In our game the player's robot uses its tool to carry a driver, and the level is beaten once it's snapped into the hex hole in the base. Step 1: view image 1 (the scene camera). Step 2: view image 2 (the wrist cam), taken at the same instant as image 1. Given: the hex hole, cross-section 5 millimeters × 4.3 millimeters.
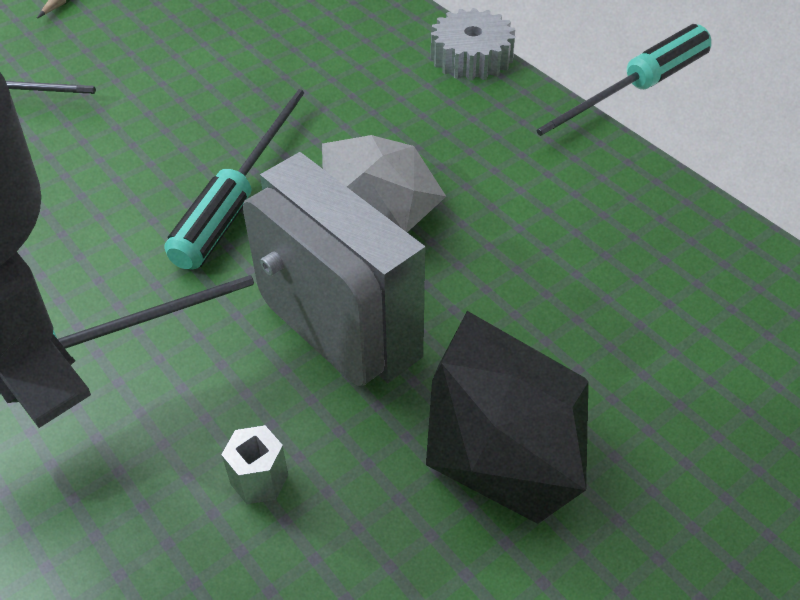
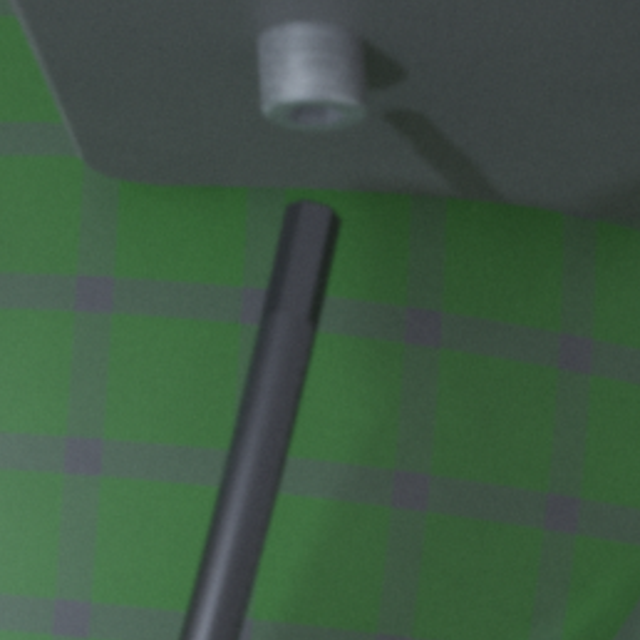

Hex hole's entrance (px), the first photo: (265, 267)
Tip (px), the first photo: (252, 279)
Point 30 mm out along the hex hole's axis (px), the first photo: (207, 304)
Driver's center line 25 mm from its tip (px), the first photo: (196, 298)
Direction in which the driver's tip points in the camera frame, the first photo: [0.87, -0.32, 0.37]
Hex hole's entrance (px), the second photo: (315, 115)
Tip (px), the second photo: (314, 209)
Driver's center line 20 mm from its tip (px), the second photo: (260, 441)
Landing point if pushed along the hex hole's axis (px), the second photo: (310, 125)
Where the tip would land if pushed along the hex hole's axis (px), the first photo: (266, 271)
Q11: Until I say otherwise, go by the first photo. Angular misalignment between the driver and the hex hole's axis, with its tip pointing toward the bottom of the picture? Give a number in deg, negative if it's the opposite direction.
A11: 13
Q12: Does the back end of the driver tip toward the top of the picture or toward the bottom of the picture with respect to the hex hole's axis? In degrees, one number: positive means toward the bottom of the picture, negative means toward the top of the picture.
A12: -13
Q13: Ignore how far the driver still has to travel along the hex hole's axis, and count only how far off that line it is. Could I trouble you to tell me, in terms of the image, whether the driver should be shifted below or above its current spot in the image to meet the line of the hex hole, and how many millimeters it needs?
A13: Above, 1 mm
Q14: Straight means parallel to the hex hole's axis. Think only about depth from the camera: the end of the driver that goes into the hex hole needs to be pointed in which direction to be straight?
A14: Away from the camera
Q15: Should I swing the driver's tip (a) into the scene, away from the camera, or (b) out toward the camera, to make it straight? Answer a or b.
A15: a
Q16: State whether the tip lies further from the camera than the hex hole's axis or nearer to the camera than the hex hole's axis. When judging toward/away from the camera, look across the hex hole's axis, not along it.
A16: Further
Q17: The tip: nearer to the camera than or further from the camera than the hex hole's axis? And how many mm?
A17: 2 mm further
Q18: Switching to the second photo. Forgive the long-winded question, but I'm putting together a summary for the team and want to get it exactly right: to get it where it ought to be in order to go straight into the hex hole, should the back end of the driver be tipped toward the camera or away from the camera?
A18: Away
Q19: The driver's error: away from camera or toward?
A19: Away from the camera.
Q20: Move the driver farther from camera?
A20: No
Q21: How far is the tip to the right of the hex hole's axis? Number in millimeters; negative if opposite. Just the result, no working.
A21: 0
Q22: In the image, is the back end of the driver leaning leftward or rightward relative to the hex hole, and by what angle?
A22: Leftward, 13°
